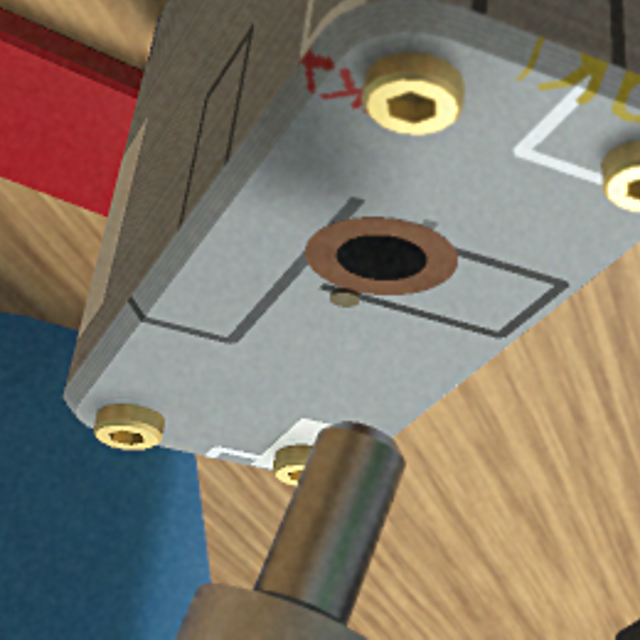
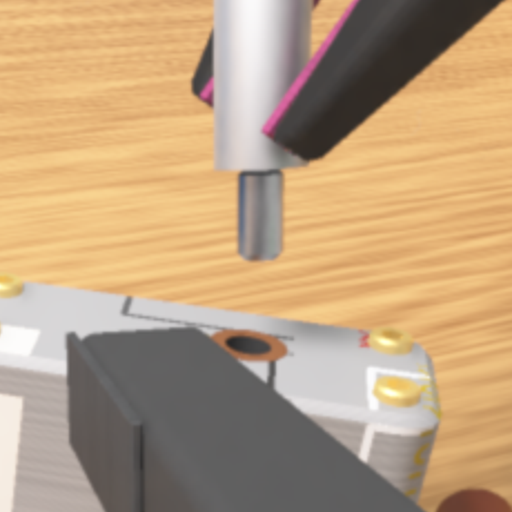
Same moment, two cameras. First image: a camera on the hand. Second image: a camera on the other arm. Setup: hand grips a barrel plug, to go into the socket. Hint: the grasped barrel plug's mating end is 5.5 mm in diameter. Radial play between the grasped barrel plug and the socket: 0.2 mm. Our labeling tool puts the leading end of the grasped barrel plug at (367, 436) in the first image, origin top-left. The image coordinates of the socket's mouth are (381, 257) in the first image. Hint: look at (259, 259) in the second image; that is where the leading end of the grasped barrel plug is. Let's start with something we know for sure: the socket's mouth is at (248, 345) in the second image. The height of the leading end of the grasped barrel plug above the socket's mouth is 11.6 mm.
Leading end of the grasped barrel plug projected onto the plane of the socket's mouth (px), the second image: (243, 345)
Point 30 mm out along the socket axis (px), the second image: (292, 109)
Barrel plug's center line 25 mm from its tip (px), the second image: (262, 46)
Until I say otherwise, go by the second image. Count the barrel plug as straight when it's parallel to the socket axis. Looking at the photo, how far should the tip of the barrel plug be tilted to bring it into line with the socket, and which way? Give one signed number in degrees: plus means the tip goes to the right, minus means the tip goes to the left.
-10°
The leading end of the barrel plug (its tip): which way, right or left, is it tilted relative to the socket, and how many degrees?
Right, 10°
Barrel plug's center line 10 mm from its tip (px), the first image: (300, 607)
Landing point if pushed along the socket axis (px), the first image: (383, 262)
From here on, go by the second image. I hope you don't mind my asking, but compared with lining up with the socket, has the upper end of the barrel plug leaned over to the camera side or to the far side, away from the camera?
Far side
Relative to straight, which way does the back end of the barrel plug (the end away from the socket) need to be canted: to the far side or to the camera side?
Camera side
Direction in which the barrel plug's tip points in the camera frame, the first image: [0.29, -0.76, 0.59]
